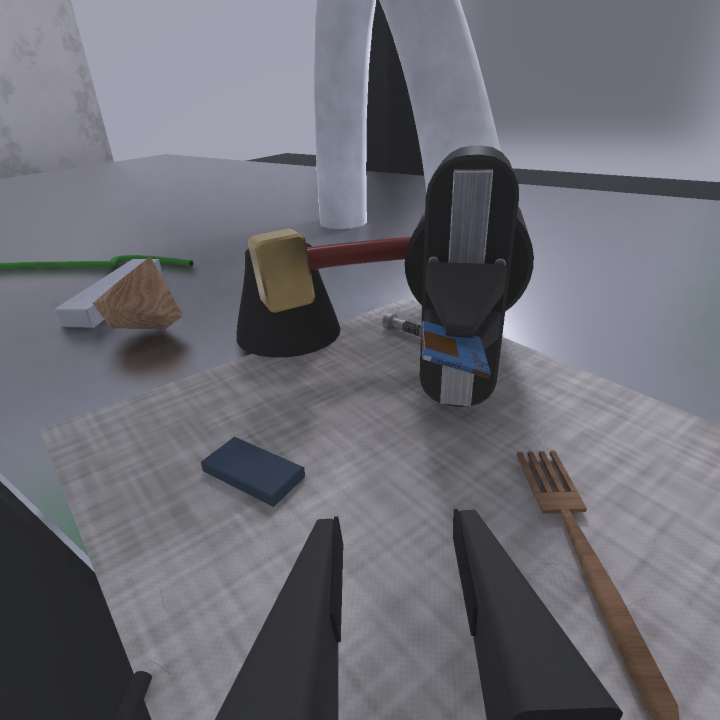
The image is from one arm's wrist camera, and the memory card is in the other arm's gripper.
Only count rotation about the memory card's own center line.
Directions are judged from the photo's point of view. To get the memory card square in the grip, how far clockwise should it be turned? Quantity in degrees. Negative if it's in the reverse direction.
-17

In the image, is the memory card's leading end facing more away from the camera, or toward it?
Toward

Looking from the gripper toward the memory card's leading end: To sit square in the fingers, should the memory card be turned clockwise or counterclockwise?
Clockwise

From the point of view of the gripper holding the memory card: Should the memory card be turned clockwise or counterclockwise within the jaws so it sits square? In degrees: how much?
17° clockwise
